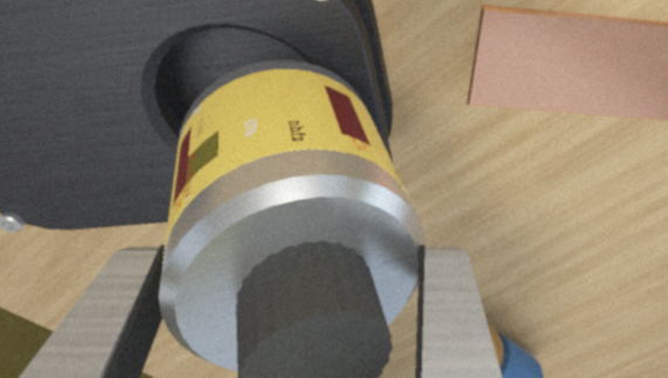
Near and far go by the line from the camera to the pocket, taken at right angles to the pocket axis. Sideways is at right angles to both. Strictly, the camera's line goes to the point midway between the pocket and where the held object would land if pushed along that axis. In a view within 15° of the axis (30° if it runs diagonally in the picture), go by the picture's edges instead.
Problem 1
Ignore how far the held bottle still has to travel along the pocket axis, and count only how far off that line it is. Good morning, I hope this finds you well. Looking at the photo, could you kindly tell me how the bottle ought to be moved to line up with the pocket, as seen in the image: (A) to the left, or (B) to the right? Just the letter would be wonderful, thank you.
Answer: A
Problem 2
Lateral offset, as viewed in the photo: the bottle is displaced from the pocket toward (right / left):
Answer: Right
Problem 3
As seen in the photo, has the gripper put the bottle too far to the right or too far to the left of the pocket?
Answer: It has put it too far to the right.
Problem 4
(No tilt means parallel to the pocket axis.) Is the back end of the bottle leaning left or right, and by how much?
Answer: Right, 15°
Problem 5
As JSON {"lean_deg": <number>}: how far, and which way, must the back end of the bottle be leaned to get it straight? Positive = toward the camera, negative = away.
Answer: {"lean_deg": -14}
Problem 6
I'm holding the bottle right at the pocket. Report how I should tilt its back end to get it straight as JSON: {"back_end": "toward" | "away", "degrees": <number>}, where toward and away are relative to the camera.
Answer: {"back_end": "away", "degrees": 14}
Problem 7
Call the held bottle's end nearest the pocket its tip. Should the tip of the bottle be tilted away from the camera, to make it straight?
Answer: No
